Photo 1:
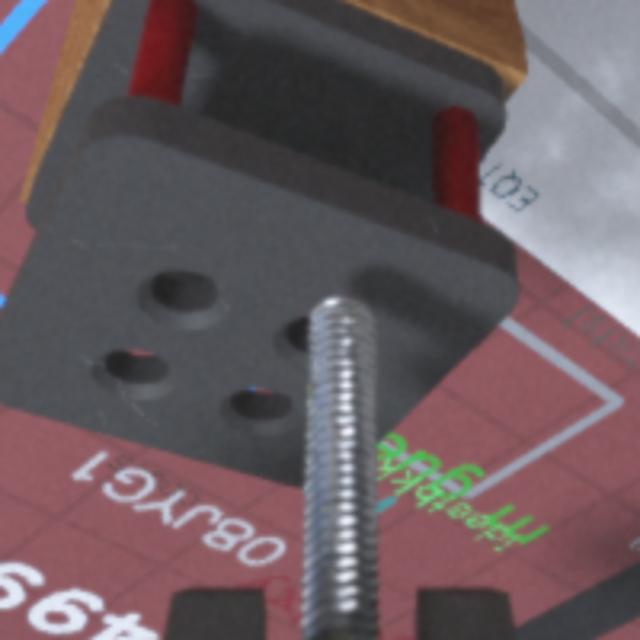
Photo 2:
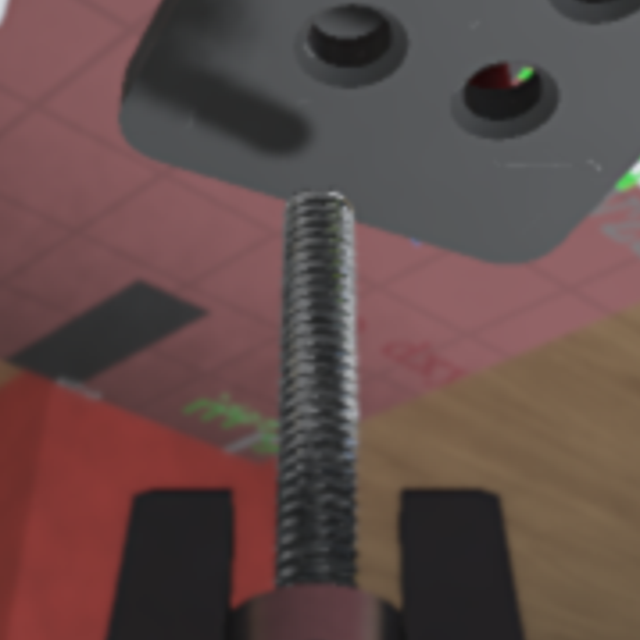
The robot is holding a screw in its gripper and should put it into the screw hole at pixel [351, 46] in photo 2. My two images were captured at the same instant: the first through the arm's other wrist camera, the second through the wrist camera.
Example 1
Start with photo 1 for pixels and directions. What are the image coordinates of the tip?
(342, 317)
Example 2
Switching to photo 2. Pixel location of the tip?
(318, 208)
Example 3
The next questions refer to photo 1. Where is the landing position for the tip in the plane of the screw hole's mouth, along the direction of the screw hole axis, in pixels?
(345, 264)
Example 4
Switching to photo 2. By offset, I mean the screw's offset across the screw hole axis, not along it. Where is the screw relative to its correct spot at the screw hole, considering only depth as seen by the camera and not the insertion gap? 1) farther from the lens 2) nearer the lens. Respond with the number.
1
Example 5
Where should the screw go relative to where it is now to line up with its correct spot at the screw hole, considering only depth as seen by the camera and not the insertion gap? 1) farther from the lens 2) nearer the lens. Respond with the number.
2
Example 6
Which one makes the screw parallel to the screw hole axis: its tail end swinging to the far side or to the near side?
near side
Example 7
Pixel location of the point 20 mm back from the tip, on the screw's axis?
(317, 419)
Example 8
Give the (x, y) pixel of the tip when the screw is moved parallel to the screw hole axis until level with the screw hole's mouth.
(316, 155)
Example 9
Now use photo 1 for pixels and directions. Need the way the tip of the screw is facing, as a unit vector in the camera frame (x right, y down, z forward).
[0.00, -0.73, 0.68]
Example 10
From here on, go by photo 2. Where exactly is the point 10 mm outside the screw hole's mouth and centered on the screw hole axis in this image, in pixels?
(357, 134)
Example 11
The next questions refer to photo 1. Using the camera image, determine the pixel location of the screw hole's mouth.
(317, 344)
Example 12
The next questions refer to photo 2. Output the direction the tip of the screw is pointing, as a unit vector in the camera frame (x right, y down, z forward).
[0.00, -0.73, 0.68]
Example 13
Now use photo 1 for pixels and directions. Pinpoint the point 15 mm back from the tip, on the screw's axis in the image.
(341, 458)
